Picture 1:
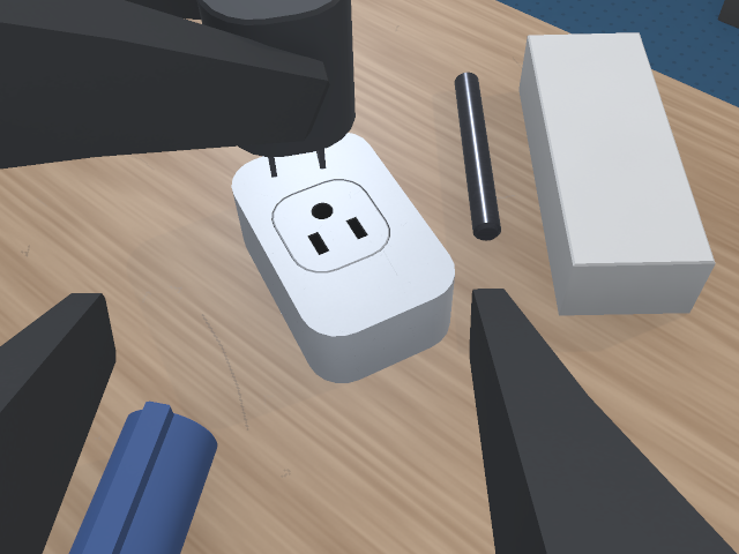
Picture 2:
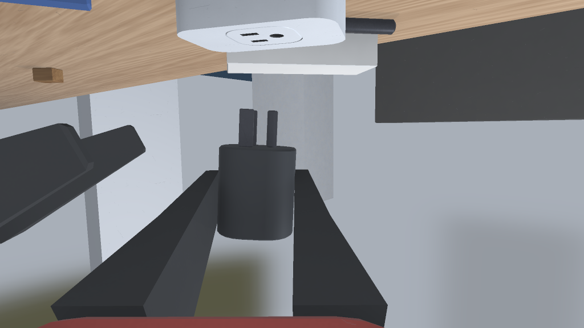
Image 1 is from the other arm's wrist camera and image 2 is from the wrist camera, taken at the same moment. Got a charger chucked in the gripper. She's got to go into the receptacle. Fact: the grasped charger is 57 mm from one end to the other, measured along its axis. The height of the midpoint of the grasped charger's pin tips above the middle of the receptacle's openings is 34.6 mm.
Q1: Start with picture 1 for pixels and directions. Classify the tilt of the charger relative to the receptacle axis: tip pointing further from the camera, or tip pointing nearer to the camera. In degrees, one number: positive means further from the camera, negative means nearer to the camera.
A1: 3
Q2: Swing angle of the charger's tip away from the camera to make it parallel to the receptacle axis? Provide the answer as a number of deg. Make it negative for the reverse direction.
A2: -3
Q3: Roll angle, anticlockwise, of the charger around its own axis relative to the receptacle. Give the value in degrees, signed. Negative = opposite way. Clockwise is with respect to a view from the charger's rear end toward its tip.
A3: -15
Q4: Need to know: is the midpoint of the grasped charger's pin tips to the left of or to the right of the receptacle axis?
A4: Left
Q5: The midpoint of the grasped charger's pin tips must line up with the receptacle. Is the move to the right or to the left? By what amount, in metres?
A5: Right, 0.0078 m
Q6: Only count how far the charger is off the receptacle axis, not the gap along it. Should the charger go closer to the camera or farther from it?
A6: Farther
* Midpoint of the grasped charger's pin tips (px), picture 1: x=294, y=150
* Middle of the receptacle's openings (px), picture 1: x=330, y=223
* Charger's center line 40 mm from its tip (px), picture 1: x=277, y=28
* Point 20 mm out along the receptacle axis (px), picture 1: x=326, y=177
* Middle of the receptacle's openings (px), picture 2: x=264, y=36
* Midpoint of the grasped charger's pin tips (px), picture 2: x=260, y=110
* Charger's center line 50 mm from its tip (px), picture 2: x=256, y=216
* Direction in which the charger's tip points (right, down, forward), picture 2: [0.05, -0.99, -0.11]
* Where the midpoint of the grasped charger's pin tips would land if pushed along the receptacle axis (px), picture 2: x=258, y=32
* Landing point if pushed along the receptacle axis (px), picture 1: x=305, y=234
